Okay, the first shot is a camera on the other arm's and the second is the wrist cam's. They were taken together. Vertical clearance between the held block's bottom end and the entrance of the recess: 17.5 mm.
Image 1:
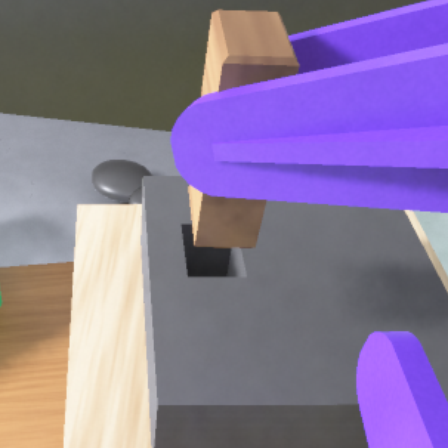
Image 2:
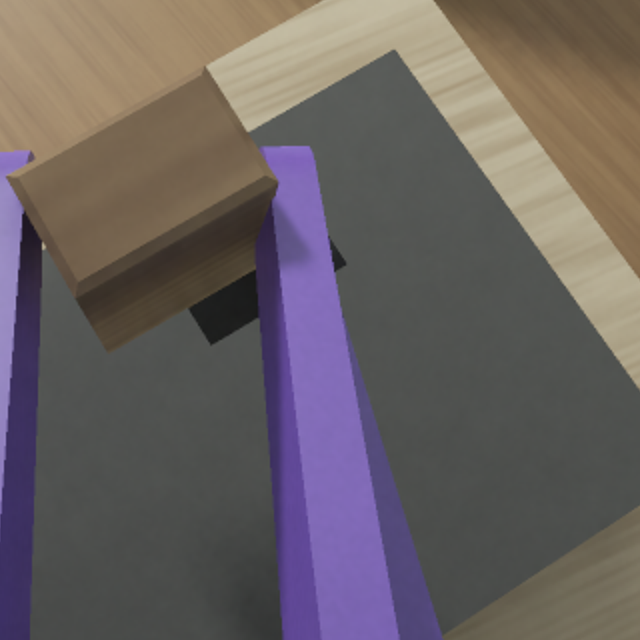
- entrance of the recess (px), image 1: (212, 249)
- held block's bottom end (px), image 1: (219, 220)
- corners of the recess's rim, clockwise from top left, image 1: (181, 224), (235, 223), (247, 277), (187, 277)
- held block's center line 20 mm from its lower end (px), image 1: (235, 132)
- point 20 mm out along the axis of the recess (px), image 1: (222, 176)
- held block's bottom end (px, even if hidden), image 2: (156, 268)
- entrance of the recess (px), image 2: (251, 261)
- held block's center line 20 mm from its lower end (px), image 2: (149, 227)
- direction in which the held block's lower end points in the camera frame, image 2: [0.02, 0.23, 0.97]
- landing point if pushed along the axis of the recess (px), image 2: (158, 299)
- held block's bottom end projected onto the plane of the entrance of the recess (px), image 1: (210, 284)
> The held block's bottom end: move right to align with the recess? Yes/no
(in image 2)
yes
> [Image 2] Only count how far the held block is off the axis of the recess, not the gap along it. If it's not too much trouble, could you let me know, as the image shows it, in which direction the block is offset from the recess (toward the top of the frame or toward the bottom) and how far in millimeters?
Toward the bottom of the frame, 5.3 mm
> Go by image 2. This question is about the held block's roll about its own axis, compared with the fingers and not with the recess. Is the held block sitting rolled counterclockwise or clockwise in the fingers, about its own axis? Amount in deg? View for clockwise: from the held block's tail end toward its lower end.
29 deg counterclockwise
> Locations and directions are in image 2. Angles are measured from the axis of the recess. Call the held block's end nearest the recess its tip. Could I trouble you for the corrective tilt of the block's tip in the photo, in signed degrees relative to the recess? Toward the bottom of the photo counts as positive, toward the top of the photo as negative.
+2°
